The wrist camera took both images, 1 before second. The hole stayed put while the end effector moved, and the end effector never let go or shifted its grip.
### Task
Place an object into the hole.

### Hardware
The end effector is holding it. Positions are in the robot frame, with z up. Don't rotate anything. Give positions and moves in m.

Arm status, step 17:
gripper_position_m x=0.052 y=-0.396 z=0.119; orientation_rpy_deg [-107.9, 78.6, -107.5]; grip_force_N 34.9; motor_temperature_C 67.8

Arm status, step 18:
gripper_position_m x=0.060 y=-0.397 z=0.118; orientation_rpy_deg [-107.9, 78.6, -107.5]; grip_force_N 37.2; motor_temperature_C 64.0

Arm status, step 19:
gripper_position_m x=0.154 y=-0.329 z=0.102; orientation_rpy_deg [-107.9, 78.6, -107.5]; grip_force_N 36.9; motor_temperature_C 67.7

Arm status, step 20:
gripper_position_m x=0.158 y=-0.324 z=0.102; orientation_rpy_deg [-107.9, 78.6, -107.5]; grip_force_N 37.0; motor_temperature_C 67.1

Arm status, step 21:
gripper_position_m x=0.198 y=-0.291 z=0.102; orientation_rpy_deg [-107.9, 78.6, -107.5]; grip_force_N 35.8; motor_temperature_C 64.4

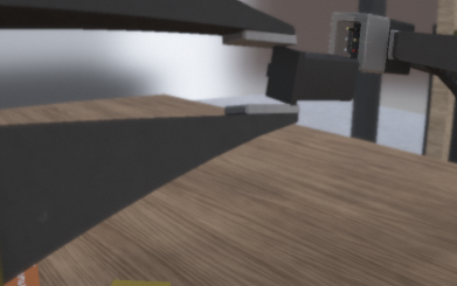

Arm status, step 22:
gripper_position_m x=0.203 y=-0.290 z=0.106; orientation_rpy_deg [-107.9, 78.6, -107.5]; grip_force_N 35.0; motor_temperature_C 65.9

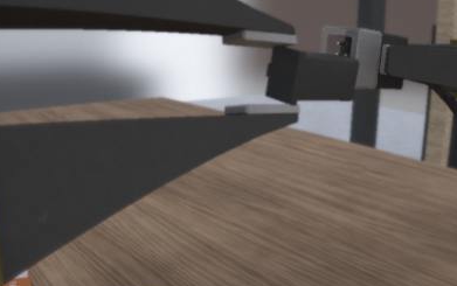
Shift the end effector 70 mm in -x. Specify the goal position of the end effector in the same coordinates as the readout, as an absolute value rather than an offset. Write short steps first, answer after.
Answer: Now at x=0.203 y=-0.290 z=0.106
Move by x=-0.070 y=0.000 z=0.000
x: 0.203 - 0.070 = 0.133
y: -0.290 + 0.000 = -0.290
z: 0.106 + 0.000 = 0.106
Answer: x=0.133 y=-0.290 z=0.106

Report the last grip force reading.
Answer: 35.0 N

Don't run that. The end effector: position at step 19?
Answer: x=0.154 y=-0.329 z=0.102
